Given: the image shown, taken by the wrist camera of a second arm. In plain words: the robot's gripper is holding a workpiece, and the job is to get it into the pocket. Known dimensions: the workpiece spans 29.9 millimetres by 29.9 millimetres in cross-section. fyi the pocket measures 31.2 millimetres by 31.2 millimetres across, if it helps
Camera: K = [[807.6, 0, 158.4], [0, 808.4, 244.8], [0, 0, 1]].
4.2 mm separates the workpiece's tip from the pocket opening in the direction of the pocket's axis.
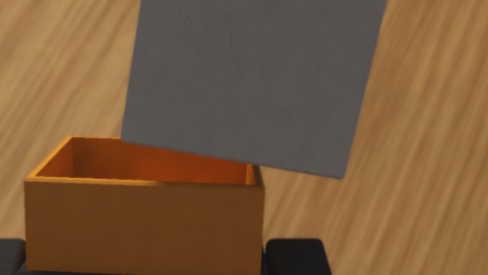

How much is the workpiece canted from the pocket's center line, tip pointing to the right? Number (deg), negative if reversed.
-8
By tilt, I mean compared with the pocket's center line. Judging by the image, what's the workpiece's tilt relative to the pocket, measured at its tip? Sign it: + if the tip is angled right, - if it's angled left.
-8°
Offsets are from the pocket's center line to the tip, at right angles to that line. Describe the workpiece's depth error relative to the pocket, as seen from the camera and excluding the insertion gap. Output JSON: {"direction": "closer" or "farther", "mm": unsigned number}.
{"direction": "closer", "mm": 6}
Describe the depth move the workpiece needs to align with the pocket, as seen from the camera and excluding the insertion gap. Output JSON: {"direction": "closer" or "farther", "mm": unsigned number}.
{"direction": "farther", "mm": 6}
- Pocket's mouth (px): (152, 157)
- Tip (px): (228, 140)
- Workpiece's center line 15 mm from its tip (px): (248, 38)
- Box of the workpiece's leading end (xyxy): [122, 110, 339, 179]
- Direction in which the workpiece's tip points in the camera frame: [-0.16, 0.94, 0.31]
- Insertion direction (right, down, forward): [-0.02, 0.95, 0.31]
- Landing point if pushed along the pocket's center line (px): (227, 168)
